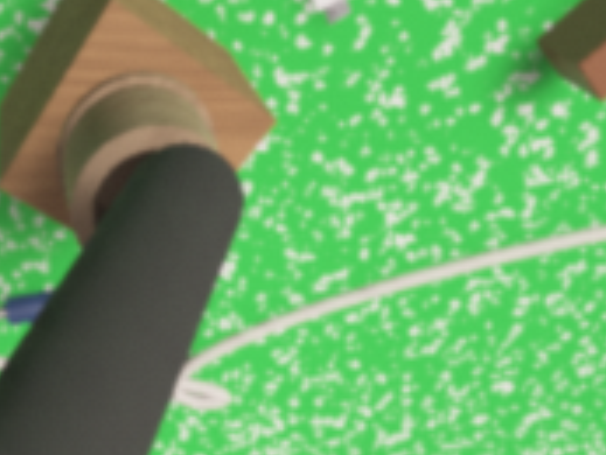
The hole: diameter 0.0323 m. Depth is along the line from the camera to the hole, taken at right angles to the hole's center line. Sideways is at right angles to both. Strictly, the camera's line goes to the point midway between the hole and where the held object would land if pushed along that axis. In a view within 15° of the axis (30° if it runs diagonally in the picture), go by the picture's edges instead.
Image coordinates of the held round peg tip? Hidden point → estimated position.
(186,199)
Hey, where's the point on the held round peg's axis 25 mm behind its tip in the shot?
(164,241)
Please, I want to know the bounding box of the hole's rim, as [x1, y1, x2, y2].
[92, 149, 210, 262]
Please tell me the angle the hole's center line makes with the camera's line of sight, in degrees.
26
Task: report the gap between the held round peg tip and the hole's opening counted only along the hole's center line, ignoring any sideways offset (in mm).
7
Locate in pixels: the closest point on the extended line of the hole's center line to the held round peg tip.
(154,219)
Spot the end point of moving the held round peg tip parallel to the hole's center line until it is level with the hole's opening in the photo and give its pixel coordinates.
(182,188)
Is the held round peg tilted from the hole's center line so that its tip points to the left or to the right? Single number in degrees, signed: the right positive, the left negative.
19
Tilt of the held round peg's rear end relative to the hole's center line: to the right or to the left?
Left
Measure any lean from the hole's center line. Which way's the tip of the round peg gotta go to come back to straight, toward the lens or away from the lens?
Toward
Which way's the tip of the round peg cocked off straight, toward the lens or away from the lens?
Away
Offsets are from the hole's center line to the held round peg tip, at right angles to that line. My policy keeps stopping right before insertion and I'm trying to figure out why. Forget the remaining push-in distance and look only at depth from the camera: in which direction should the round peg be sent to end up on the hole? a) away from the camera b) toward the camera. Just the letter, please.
a
